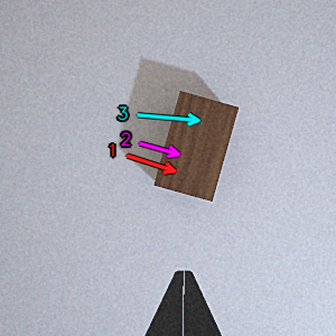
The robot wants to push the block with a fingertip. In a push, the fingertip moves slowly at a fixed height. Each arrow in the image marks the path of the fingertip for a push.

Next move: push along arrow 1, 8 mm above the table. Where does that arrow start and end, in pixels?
From (127, 155) to (174, 170)

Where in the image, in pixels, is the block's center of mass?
(195, 147)

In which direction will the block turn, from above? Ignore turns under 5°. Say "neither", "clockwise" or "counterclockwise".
counterclockwise
